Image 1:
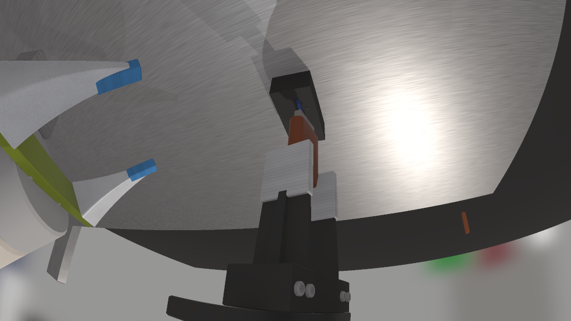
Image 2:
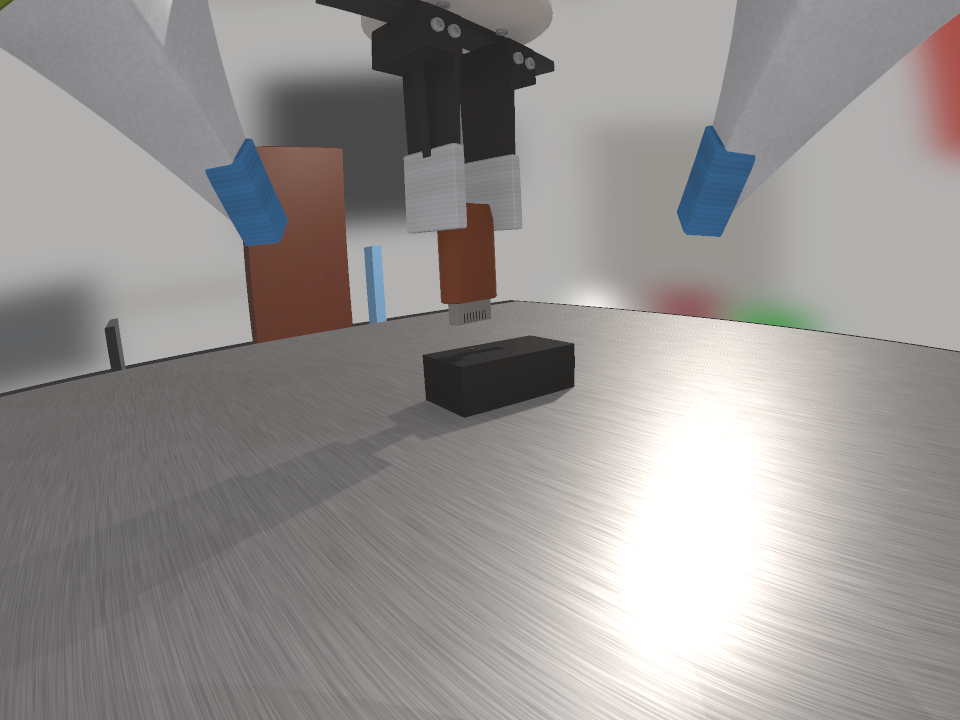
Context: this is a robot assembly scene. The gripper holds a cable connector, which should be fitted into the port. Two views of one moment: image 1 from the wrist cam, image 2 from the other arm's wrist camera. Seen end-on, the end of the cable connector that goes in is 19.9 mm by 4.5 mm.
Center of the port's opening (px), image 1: (299, 109)
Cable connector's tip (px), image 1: (304, 119)
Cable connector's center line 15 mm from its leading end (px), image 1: (304, 137)
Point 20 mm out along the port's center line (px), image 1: (298, 131)
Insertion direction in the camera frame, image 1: [0.07, -0.82, 0.57]
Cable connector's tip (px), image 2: (470, 321)
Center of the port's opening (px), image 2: (479, 351)
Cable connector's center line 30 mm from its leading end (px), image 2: (467, 243)
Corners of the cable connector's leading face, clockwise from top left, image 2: (448, 325), (483, 317), (491, 318), (457, 325)
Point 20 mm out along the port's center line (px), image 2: (477, 299)
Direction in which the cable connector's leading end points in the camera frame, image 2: [0.05, 0.97, 0.22]
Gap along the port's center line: 11.3 mm
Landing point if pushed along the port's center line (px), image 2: (472, 350)
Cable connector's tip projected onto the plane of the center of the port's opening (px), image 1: (305, 108)

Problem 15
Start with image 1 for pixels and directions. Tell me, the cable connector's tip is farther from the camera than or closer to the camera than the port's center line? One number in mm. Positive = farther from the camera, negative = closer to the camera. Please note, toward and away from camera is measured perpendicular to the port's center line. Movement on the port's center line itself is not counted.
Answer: -1.8

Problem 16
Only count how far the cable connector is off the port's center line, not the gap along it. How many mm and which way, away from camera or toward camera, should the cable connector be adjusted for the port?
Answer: 1.8 mm away from the camera.

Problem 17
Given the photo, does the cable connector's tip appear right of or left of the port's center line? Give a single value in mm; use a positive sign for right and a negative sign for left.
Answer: 3.5

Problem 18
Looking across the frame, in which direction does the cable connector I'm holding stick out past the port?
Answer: To the right.

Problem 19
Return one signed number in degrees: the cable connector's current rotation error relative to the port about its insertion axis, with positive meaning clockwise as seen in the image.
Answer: -14

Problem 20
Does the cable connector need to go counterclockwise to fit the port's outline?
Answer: No

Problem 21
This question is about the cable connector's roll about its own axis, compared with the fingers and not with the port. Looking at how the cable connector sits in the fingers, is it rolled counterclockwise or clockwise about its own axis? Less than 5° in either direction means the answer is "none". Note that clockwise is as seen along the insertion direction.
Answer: none
